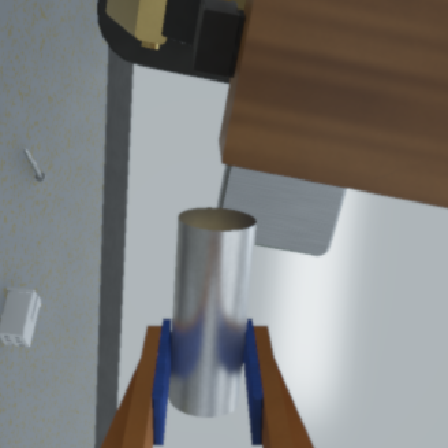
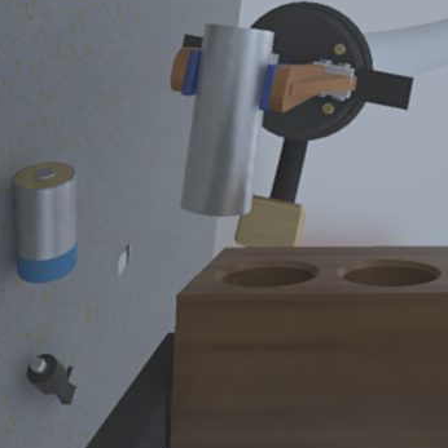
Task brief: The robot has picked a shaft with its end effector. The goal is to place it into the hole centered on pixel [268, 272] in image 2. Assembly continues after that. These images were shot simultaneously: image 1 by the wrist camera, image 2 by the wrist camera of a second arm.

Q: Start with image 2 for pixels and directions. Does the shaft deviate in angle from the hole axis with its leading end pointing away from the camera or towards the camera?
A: away

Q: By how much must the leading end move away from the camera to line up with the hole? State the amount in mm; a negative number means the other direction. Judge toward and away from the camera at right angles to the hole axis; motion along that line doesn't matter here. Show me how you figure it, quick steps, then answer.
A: Leading end at (215, 206), hole at (268, 272)
Gap along the axis ≈ 13.5 mm
Pushed straight in, it lands at (213, 267)
Its miss has a component of 8.1 px away from the camera
Scale that way ≈ 1.11 px/mm
Offset = 8.1 / 1.11 = 7.3 mm
=> -7.3

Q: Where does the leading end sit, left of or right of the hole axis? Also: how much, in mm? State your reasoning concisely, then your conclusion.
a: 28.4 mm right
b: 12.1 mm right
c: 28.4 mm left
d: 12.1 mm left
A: Leading end at (215, 206), hole at (268, 272)
Gap along the axis ≈ 13.5 mm
Pushed straight in, it lands at (213, 267)
Its miss has a component of 54.9 px left
Scale that way ≈ 4.53 px/mm
Offset = 54.9 / 4.53 = 12.1 mm
=> d

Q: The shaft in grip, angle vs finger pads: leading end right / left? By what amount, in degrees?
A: 4 degrees right

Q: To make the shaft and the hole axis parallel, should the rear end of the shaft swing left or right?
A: left

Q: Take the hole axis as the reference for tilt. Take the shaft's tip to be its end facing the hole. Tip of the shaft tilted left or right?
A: Left
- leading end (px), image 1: (217, 218)
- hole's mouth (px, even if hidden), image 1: (292, 163)
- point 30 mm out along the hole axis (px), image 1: (261, 298)
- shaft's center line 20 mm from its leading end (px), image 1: (210, 308)
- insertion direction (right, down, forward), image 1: [0.19, -0.95, -0.24]
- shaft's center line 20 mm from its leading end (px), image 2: (227, 121)
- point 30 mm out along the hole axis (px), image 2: (271, 135)
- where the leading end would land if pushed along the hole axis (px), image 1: (230, 153)

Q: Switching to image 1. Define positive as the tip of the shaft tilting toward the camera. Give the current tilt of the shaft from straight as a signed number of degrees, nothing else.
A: 7

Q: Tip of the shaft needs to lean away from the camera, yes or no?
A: Yes

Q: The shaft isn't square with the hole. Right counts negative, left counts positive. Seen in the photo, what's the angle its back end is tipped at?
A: -7°

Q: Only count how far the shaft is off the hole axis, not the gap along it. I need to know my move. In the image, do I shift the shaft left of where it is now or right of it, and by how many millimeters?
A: Right of it, 12.7 mm

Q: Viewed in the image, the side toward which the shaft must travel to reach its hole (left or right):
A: Right
